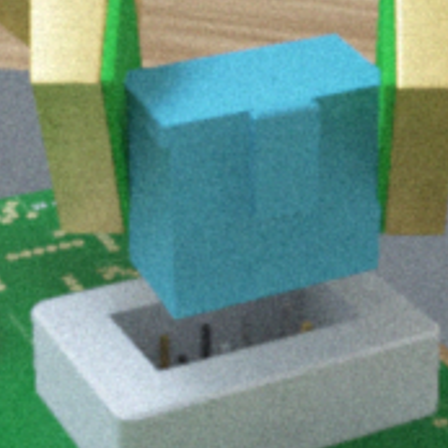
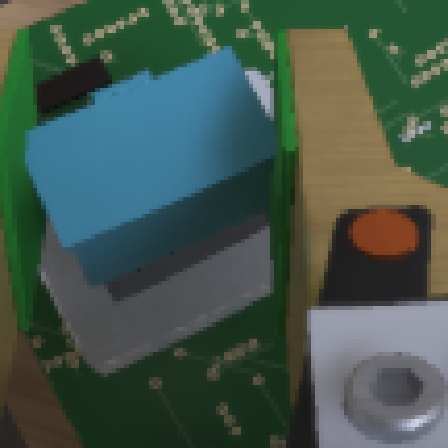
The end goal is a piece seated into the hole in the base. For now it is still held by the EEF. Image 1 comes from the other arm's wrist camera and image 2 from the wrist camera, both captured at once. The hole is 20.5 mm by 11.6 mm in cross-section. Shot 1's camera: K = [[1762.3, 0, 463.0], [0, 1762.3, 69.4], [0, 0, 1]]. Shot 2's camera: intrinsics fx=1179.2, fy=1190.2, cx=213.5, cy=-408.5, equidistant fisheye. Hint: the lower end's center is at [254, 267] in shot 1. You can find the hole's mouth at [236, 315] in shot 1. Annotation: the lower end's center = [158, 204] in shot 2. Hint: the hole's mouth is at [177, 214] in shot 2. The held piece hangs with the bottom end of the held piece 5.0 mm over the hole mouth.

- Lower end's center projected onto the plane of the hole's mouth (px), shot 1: [254, 315]

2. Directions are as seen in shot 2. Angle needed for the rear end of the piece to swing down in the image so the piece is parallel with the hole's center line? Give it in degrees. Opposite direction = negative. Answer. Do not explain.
4

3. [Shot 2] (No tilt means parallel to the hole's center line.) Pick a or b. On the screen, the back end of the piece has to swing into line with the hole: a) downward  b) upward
a

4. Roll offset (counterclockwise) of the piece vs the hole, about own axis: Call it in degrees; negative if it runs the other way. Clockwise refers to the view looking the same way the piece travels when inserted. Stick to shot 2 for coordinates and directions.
-2

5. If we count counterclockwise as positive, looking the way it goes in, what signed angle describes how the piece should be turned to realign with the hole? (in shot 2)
2°
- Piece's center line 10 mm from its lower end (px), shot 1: [254, 170]
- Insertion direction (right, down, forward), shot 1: [-0.04, 0.93, 0.36]
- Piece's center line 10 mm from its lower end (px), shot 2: [154, 175]
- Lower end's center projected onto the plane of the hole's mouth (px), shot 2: [160, 214]
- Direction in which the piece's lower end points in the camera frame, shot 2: [0.00, 0.72, 0.70]
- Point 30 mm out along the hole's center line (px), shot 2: [168, 140]
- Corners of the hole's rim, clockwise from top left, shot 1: [107, 314], [305, 266], [364, 317], [158, 372]

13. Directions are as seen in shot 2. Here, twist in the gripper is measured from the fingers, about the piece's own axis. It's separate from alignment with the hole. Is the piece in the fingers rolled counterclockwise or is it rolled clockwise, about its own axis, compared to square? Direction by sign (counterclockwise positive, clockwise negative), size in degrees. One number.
26
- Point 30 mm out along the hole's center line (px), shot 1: [233, 8]
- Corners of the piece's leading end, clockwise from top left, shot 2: [48, 196], [222, 122], [270, 209], [91, 288]

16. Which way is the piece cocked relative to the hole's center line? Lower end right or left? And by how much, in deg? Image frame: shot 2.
0°
